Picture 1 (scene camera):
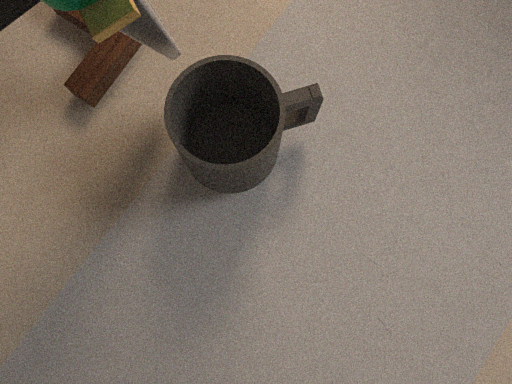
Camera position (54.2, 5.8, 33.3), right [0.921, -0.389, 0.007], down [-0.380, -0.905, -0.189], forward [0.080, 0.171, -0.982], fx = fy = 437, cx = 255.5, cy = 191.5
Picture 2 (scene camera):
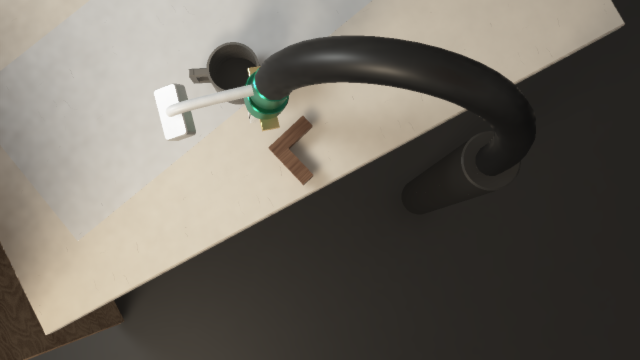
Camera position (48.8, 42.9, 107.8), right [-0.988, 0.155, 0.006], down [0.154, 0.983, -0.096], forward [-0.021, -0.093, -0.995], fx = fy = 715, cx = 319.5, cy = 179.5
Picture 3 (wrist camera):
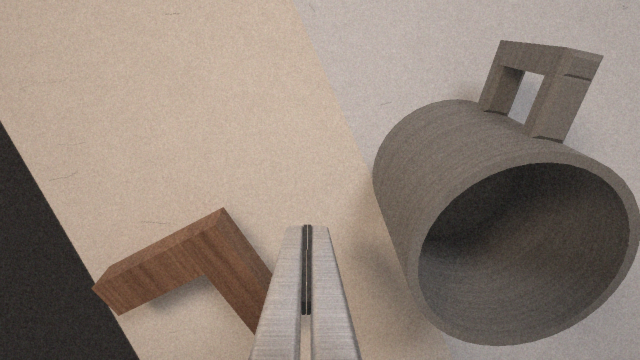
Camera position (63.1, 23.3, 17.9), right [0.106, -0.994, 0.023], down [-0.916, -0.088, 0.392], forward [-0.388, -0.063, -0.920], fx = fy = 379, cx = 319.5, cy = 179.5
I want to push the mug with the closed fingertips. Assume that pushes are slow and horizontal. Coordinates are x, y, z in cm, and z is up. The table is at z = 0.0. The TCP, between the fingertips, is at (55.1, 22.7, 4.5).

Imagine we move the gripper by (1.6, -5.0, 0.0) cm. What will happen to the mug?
It slides along with almost no turn.

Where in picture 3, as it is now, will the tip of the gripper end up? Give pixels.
(435, 205)

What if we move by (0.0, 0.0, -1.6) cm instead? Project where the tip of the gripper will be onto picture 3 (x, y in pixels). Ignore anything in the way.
(307, 212)

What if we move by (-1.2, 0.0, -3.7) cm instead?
(305, 214)

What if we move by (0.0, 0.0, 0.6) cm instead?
(307, 239)
